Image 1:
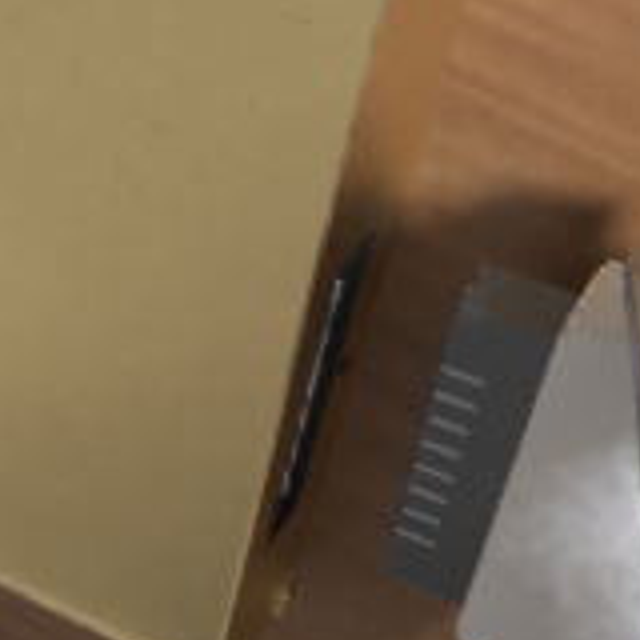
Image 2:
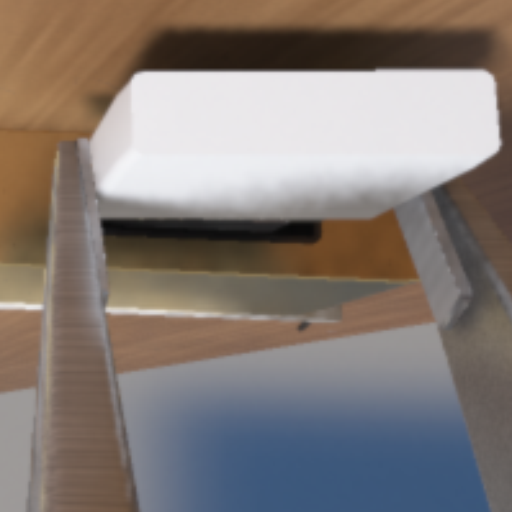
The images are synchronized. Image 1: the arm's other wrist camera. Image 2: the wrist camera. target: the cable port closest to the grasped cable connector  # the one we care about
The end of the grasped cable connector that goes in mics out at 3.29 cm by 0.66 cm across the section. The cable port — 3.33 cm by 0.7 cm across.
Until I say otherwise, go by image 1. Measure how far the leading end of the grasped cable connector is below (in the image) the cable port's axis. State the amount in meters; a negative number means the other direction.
-0.0019
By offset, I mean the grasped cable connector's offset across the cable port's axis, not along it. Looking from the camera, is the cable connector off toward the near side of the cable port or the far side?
Near side
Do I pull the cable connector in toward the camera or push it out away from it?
Push it out away from the camera, 2.4 mm.
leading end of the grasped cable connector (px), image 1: (428, 428)
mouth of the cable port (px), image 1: (314, 403)
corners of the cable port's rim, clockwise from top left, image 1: (371, 237), (295, 505), (265, 547), (337, 279)
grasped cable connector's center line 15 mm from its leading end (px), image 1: (594, 493)
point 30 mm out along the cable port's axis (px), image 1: (631, 538)
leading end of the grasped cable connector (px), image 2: (207, 198)
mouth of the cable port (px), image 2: (205, 211)
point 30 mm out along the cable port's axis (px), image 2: (278, 162)
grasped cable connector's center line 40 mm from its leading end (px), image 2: (308, 116)
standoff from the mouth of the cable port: 0.0107 m
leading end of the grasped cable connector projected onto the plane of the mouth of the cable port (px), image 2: (186, 214)
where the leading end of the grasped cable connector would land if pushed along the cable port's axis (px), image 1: (318, 382)
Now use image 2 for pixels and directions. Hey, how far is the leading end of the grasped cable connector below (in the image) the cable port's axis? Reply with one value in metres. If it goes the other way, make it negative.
0.0004
